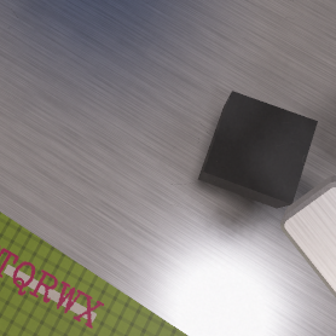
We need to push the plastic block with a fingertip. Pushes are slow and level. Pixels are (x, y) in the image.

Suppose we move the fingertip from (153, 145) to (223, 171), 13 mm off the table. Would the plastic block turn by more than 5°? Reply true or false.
true
